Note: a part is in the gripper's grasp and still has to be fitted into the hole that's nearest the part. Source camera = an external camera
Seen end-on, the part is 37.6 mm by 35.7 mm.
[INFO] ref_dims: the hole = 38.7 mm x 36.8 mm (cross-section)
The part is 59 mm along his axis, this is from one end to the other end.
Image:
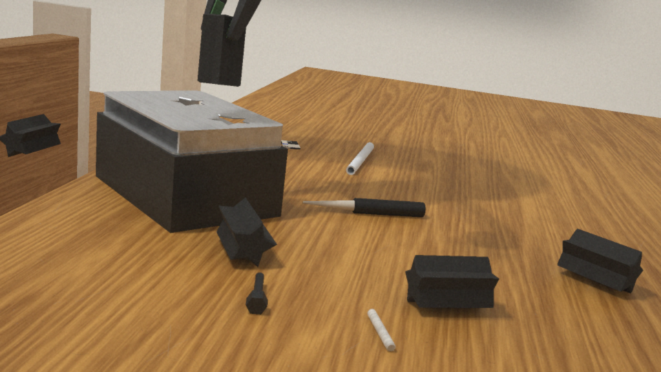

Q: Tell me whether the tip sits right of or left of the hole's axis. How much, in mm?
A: Left, 12.4 mm
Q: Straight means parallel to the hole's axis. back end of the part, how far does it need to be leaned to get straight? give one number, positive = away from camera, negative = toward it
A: -9.2°
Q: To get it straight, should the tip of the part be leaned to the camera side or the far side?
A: Lean it 9.2° to the far side.
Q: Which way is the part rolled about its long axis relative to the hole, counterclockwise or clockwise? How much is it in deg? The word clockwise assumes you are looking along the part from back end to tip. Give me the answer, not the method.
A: Counterclockwise, 3.2 degrees
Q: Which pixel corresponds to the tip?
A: (219, 84)
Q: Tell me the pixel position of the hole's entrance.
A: (230, 119)
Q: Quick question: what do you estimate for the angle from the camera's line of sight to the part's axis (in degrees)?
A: 89.6 degrees
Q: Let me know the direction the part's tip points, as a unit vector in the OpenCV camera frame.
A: [-0.11, 0.98, 0.13]
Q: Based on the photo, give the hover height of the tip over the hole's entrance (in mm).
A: 30.4 mm
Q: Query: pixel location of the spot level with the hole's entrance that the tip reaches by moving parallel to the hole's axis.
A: (216, 118)
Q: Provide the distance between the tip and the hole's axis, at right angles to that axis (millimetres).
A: 12.4 mm
